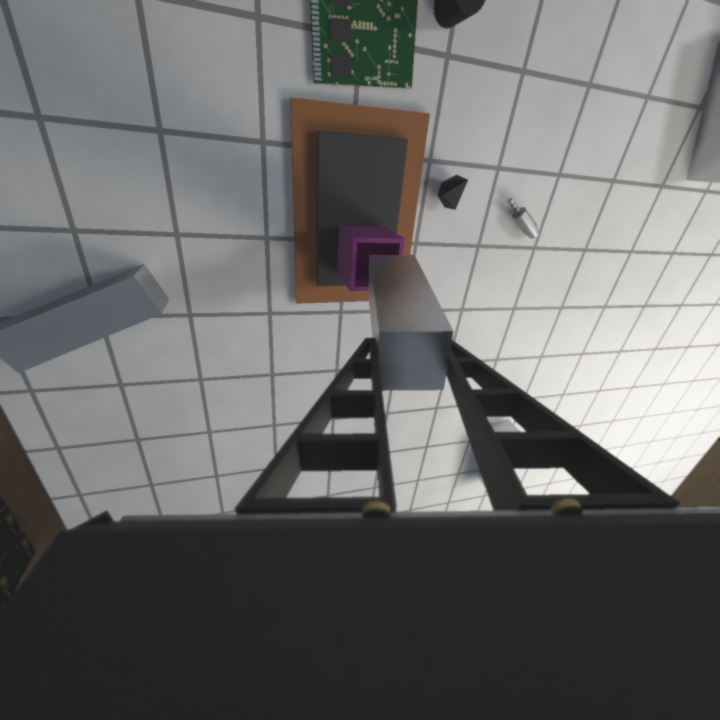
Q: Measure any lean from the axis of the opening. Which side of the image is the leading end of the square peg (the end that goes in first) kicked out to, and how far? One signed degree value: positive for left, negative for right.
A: -15°
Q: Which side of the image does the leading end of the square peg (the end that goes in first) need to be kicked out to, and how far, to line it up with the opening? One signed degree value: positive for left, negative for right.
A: 15°
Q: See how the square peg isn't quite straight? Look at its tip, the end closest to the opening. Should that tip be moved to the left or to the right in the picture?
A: Left
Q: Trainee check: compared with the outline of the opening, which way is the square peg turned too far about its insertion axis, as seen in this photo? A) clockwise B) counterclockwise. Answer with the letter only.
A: B
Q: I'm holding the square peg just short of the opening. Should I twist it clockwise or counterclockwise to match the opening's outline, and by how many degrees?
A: Clockwise, 4 degrees.
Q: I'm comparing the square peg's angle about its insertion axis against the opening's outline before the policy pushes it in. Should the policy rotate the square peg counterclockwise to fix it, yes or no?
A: No.
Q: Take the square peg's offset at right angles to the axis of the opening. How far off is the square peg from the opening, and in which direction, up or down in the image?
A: 2.8 mm down
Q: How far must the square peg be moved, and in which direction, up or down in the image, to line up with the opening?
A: 2.8 mm up
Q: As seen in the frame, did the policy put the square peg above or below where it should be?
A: Below
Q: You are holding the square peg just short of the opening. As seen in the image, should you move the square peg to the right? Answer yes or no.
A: No
